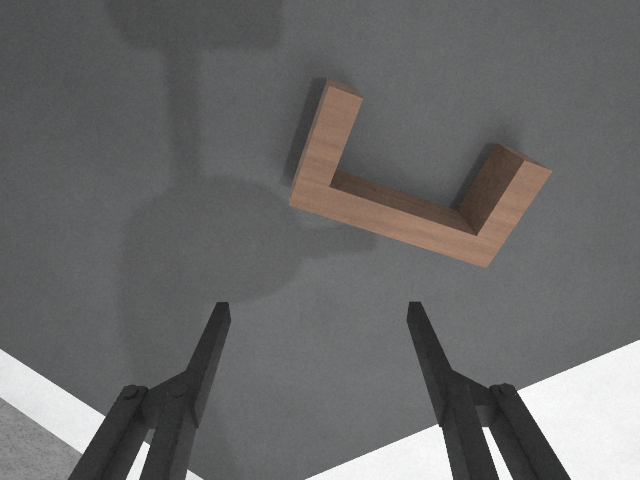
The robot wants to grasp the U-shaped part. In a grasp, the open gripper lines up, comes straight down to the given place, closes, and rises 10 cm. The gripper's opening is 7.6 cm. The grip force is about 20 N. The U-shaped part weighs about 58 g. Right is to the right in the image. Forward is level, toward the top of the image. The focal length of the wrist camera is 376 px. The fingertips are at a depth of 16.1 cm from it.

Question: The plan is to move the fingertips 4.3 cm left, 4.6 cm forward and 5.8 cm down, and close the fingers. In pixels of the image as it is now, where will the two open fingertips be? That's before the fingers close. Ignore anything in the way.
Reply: [157, 164] and [308, 164]

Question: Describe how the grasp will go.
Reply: A finger hits the U-shaped part on the way in.
